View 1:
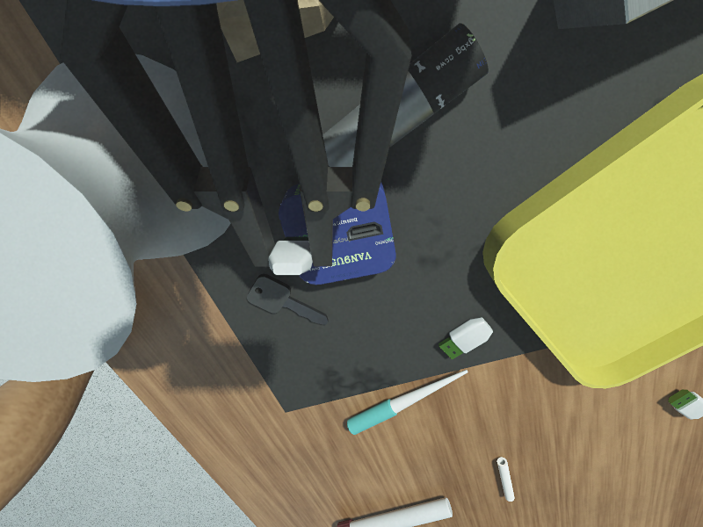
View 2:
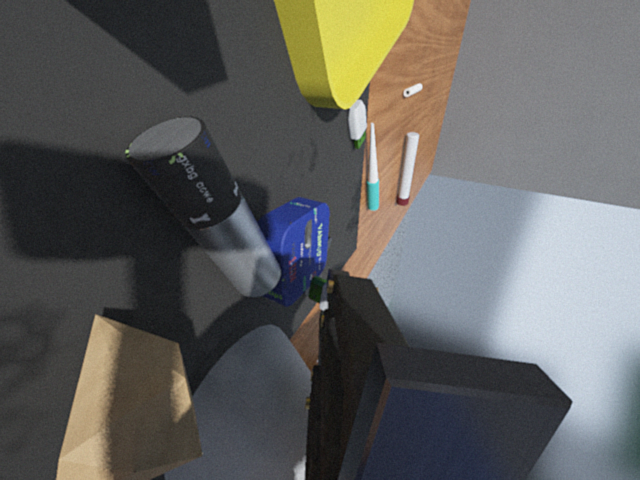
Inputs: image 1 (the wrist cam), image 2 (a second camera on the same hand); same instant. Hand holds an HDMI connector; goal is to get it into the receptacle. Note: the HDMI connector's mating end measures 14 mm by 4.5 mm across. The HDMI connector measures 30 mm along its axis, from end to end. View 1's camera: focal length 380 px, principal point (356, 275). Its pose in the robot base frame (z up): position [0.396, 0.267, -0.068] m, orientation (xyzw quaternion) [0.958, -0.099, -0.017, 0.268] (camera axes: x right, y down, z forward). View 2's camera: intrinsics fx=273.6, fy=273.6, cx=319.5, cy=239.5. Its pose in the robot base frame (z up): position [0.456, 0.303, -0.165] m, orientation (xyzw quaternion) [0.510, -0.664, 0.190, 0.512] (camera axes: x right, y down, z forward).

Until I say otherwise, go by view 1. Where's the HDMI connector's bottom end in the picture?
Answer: (298, 241)
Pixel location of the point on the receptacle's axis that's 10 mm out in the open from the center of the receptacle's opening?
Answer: (365, 240)
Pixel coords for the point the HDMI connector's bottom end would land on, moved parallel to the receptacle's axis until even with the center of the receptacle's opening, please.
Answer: (299, 236)
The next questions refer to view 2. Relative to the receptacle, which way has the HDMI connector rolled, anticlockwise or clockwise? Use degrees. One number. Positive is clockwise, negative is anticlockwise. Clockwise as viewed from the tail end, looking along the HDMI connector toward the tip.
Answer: 12
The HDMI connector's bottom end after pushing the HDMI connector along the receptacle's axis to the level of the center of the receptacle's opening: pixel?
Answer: (303, 284)
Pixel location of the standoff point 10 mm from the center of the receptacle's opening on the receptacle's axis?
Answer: (325, 240)
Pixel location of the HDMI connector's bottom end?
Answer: (311, 287)
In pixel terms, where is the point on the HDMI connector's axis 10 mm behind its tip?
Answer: (326, 294)
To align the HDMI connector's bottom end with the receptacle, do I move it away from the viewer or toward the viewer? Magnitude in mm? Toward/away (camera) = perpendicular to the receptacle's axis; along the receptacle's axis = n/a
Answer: Toward, 15 mm
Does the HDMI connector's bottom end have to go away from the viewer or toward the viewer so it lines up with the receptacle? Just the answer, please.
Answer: Toward
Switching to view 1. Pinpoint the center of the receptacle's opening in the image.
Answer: (364, 230)
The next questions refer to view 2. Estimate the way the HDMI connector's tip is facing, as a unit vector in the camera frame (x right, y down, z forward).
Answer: [-0.82, -0.31, 0.48]
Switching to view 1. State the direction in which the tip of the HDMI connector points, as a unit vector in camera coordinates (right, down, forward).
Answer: [0.00, -0.43, 0.90]
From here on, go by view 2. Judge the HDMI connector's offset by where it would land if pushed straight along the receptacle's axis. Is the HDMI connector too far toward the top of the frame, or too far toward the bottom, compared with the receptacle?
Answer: Too far toward the bottom
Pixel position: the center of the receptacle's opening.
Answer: (308, 235)
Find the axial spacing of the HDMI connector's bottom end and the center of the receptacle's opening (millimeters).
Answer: 5 mm
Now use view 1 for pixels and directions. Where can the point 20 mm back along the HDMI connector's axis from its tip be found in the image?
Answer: (291, 258)
